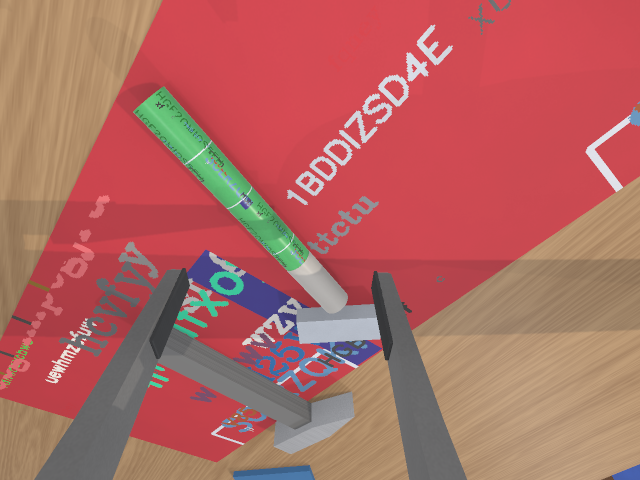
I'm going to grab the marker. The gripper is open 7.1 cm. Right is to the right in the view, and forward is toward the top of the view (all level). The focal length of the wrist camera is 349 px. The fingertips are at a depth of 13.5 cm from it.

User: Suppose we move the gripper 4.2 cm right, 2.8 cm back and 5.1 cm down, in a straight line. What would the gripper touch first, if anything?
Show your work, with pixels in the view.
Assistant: Path of the gripper's tip: (281, 278) to (367, 252)
Height above the table: 5.4 cm to 0.3 cm
After 5.4 cm, a finger hits the marker at (279, 251).
Answer: The marker

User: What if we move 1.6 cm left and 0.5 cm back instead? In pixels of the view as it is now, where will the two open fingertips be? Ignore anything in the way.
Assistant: (149, 286) and (331, 288)

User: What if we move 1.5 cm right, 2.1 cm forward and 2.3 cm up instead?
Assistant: (200, 273) and (438, 277)
